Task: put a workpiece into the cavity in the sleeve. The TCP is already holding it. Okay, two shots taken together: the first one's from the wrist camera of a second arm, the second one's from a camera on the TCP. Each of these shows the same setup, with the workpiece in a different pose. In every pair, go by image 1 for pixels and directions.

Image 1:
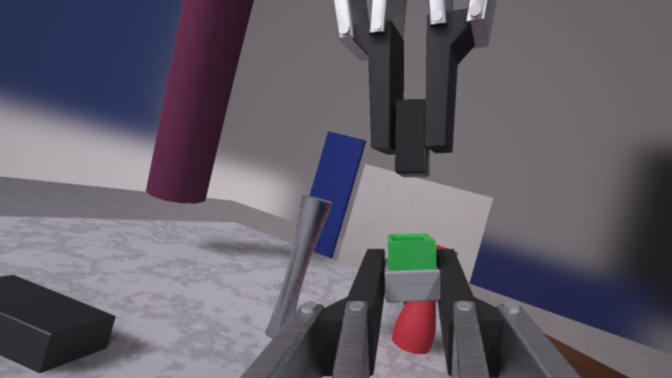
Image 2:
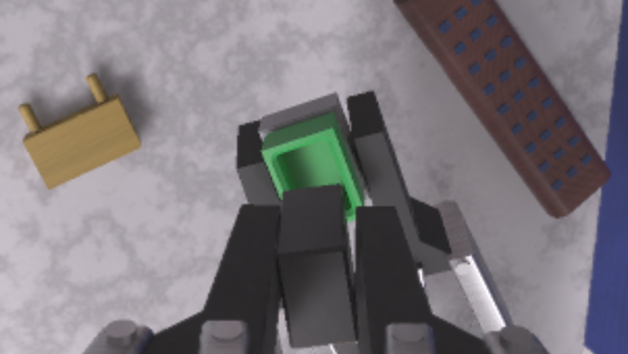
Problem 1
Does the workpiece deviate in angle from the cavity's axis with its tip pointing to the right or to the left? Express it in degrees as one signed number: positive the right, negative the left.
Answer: -2
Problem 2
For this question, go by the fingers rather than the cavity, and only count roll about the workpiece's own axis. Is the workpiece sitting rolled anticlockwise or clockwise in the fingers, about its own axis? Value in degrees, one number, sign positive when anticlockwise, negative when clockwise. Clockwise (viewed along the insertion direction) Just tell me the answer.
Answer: 9
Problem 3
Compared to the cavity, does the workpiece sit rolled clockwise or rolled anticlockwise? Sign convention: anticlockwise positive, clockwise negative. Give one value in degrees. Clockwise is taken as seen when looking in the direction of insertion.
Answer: -11
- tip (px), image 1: (413, 175)
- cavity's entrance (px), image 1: (409, 237)
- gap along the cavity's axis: 27.2 mm

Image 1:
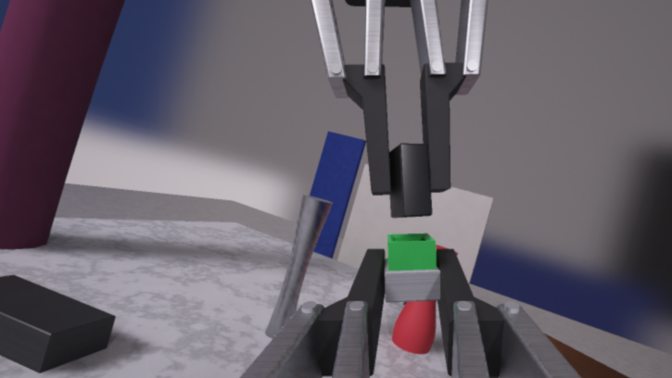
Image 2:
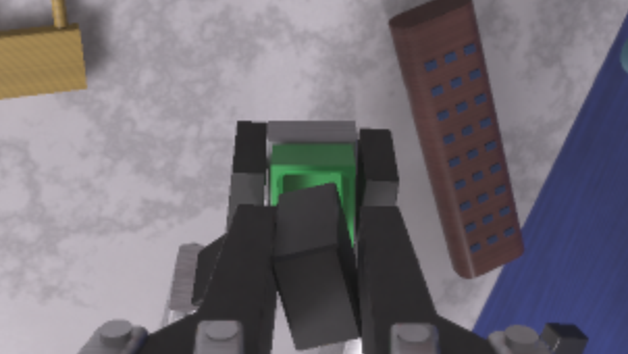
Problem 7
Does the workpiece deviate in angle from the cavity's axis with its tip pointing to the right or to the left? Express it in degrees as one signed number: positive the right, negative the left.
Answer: 2
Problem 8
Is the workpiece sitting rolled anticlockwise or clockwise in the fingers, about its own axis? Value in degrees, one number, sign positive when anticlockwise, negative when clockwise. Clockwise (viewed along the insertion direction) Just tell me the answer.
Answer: 15
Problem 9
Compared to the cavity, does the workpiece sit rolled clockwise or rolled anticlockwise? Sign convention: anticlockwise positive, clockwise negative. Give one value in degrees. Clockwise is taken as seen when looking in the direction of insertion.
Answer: 15
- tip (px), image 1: (410, 217)
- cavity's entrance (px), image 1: (409, 237)
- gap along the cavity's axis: 8.7 mm

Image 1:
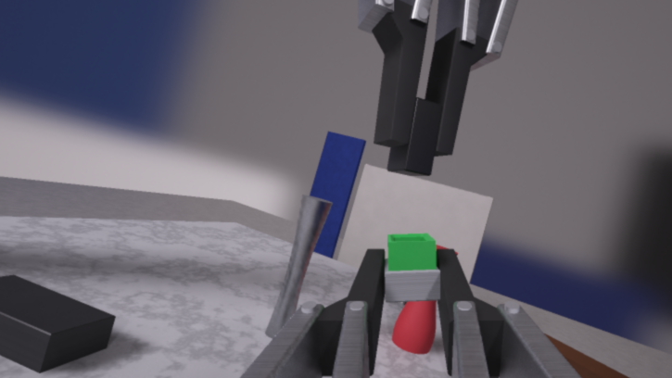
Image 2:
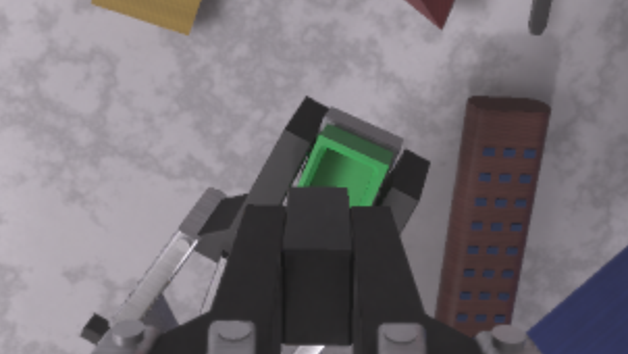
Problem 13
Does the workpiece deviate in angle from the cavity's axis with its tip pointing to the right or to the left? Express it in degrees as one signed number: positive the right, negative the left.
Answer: -11
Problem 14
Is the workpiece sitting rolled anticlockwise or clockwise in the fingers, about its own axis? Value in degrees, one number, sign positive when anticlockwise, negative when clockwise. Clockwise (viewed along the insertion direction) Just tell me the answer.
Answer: 0
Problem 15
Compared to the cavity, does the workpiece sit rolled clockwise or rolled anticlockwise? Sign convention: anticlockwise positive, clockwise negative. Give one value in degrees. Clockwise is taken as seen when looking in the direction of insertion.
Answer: 22
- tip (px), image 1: (407, 173)
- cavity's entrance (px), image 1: (409, 237)
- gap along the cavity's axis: 28.1 mm

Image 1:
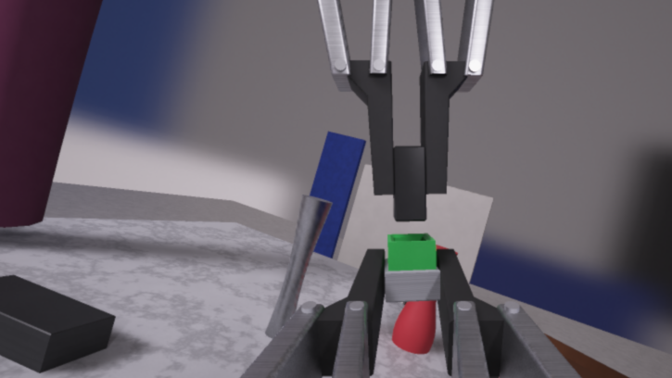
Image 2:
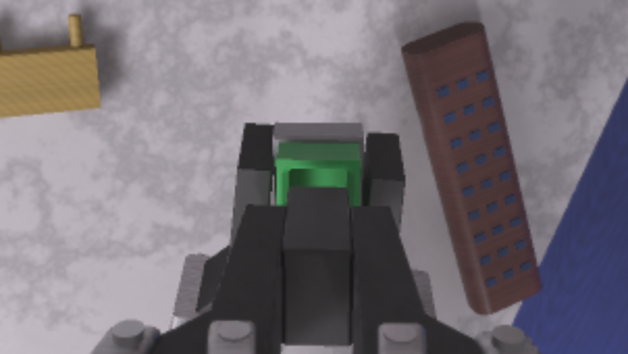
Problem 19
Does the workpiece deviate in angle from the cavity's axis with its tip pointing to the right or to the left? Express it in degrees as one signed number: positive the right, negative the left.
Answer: 0
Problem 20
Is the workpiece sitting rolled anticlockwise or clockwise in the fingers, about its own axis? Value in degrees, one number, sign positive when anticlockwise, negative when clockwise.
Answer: 0
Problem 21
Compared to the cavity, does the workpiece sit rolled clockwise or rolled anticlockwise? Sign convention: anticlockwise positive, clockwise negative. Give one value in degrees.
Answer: 0
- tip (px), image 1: (409, 219)
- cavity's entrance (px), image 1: (409, 237)
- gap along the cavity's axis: 7.7 mm
